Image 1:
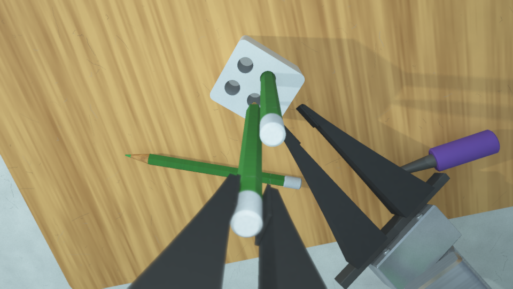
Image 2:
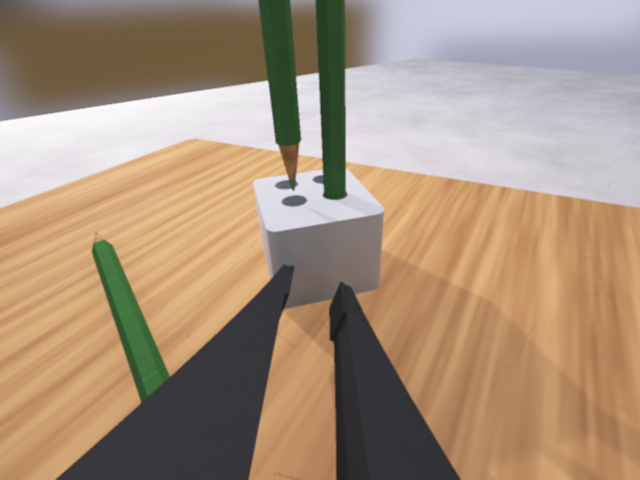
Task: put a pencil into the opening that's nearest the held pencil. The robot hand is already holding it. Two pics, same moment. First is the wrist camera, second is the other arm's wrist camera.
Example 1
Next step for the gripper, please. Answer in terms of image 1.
It's lined up and straight, so guide it straight in.
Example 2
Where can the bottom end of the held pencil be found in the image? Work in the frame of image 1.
(254,102)
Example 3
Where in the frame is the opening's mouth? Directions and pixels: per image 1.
(254,100)
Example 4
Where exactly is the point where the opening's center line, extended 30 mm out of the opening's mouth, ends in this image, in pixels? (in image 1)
(253,113)
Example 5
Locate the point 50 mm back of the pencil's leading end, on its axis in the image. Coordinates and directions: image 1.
(252,128)
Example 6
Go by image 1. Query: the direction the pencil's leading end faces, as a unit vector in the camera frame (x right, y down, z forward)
[0.01, -0.36, 0.93]
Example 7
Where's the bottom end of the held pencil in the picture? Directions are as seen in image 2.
(293,190)
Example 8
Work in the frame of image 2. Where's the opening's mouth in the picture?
(294,200)
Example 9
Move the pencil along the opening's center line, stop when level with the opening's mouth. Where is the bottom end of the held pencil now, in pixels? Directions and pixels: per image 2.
(294,200)
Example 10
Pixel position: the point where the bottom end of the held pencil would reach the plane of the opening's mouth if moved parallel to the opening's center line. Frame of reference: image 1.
(254,100)
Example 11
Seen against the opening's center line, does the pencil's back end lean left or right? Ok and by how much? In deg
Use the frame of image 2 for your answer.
left, 1 degree
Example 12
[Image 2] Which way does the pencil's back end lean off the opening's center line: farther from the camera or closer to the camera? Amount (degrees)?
0 degrees
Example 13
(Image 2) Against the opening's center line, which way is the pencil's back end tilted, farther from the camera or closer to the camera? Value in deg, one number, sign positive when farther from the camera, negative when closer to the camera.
0
